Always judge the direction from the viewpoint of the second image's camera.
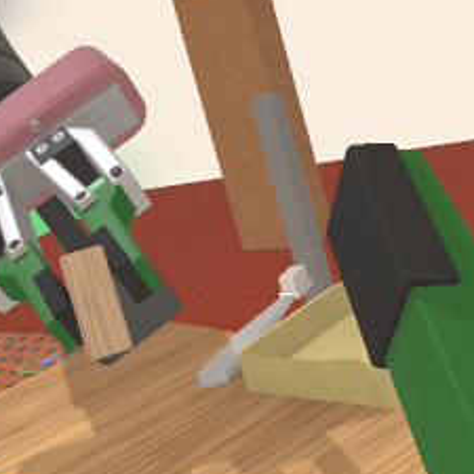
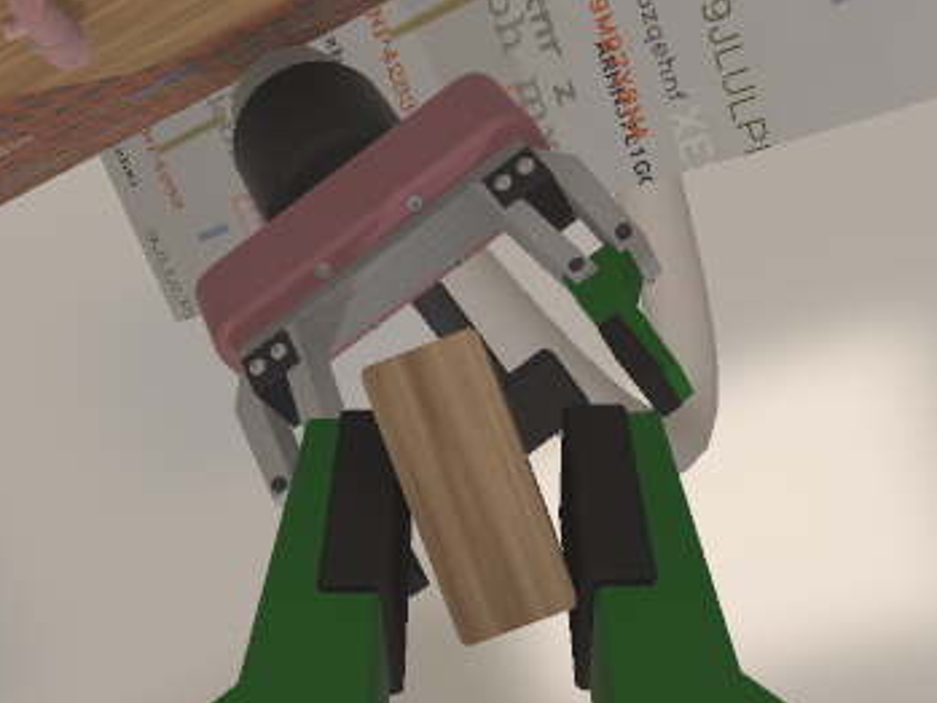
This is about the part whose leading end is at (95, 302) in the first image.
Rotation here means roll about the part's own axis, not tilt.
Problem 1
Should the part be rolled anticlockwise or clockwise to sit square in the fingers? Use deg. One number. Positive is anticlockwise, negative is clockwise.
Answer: -19
